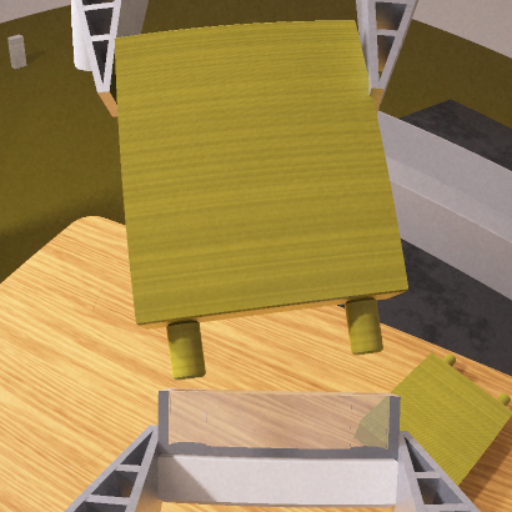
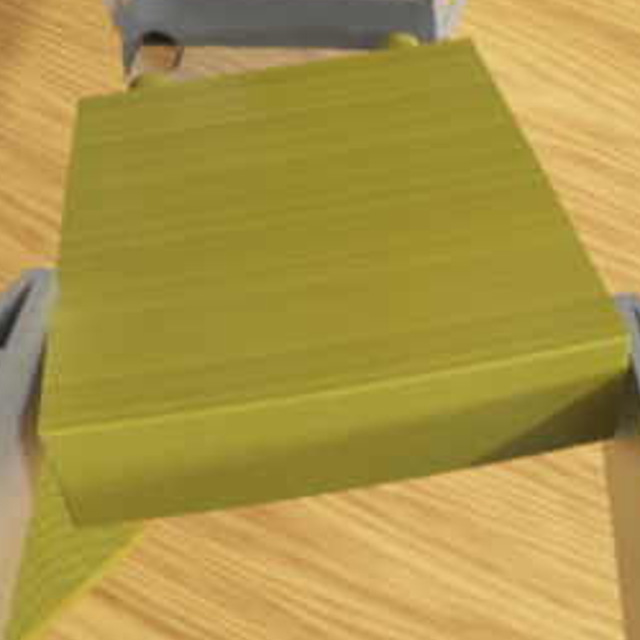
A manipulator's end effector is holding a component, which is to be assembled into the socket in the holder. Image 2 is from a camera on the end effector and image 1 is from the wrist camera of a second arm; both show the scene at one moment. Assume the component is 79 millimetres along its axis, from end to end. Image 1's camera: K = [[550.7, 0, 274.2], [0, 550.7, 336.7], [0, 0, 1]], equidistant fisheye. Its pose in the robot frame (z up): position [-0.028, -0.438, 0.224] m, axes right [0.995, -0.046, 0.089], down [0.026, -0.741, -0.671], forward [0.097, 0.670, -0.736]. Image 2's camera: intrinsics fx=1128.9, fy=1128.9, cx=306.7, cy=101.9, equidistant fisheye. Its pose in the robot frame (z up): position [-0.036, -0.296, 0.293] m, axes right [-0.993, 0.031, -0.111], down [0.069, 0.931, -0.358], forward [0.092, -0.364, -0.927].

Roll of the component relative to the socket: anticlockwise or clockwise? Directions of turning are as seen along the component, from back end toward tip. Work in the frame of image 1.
Anticlockwise

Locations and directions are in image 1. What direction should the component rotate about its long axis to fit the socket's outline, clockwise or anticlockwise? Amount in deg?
Clockwise, 7°

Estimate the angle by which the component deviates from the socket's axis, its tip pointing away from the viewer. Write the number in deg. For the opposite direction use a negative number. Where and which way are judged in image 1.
0

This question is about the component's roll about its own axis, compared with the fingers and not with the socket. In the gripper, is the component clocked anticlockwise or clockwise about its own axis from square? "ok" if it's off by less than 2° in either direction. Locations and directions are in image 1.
Anticlockwise
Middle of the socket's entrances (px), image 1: [279, 392]
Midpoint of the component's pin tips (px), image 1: [280, 366]
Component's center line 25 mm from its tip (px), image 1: [264, 251]
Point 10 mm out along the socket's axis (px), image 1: [280, 345]
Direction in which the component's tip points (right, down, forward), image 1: [0.14, 0.99, -0.04]
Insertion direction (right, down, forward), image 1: [-0.02, 1.00, -0.03]
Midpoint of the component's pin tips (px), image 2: [273, 72]
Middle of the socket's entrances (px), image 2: [277, 56]
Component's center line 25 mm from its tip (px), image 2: [289, 155]
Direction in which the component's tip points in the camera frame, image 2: [-0.11, -0.48, 0.87]
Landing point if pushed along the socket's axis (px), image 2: [276, 55]
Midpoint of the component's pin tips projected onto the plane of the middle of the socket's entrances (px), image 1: [279, 392]

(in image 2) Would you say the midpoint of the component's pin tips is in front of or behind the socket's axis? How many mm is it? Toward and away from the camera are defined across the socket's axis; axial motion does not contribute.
0.0 mm

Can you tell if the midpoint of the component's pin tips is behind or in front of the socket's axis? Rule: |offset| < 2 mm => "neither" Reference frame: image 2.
neither
